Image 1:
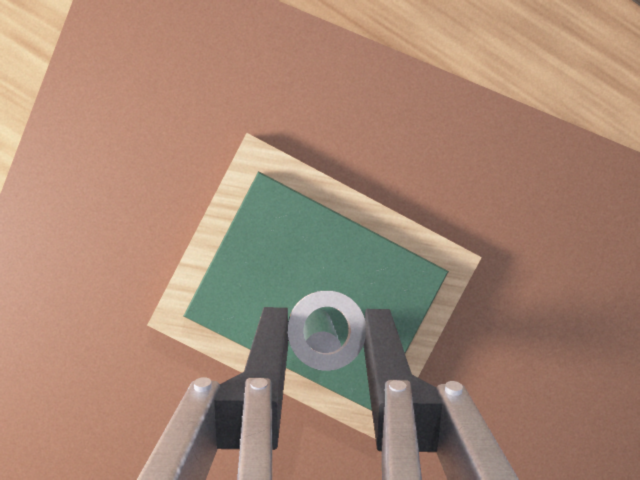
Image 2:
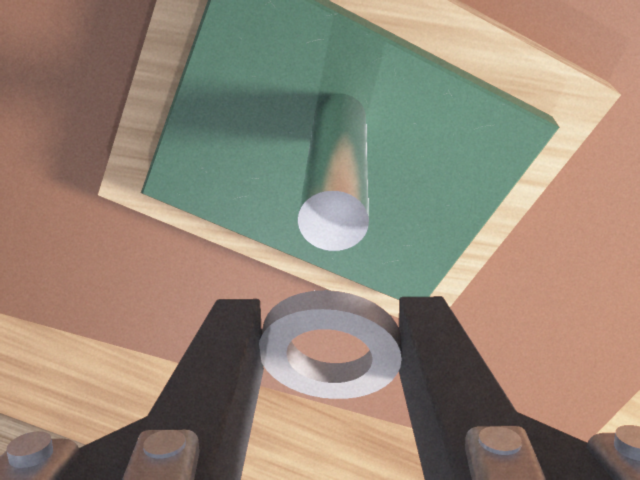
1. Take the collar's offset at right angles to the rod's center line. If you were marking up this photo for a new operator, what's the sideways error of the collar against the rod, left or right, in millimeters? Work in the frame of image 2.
Right, 1.0 mm
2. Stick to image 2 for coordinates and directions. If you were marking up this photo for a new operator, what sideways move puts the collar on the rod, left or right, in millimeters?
Left, 1.0 mm
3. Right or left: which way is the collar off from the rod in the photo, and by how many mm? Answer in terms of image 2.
Right, 1.0 mm
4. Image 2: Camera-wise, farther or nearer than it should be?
Farther
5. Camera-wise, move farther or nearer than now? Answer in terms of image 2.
Nearer
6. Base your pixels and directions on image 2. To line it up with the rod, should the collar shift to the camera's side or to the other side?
the camera's side
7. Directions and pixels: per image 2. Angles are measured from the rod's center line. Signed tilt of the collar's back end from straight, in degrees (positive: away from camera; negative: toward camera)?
+8°
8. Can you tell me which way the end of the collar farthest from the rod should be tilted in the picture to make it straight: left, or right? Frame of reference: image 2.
Right
